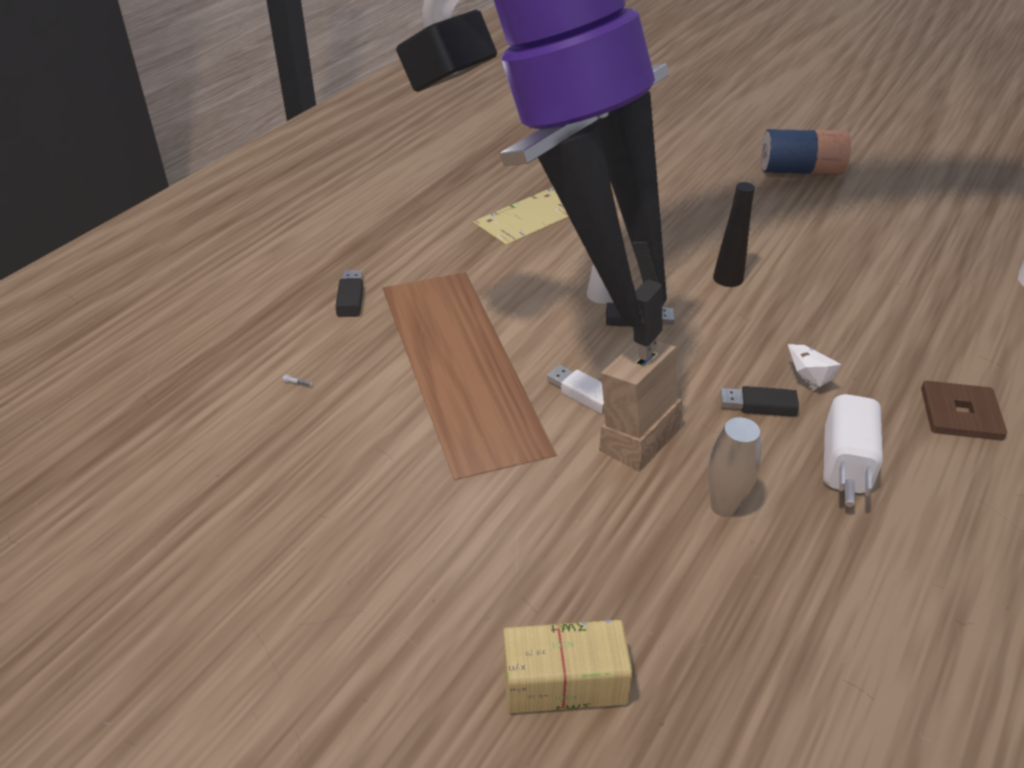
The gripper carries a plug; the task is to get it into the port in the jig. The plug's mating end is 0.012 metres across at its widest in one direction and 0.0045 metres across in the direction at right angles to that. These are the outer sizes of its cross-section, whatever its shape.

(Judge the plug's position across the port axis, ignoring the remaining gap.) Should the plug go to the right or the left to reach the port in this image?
The left
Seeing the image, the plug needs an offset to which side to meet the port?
The left
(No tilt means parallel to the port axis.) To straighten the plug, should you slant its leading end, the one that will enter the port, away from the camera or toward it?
toward
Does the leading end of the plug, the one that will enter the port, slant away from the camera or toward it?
away
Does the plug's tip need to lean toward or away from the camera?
It needs to lean toward the camera.
